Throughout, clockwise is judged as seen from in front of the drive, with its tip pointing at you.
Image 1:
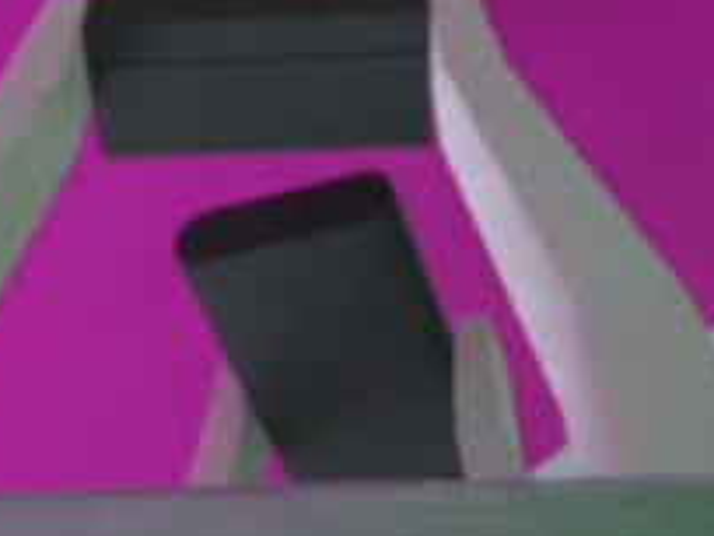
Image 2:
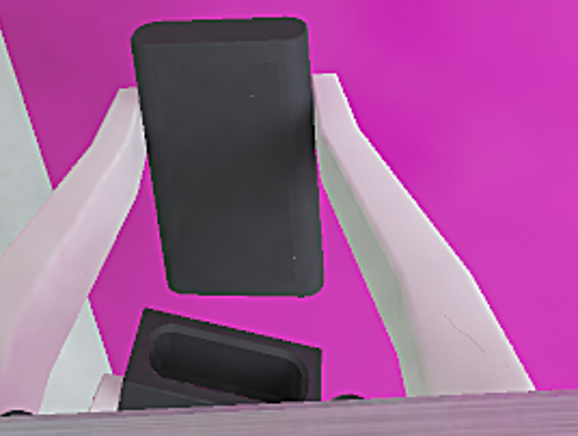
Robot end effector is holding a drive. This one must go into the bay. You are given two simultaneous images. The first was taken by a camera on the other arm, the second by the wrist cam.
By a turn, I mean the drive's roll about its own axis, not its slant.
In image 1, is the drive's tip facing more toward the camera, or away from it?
toward
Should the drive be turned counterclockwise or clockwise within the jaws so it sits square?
clockwise
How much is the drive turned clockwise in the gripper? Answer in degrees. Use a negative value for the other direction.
-6
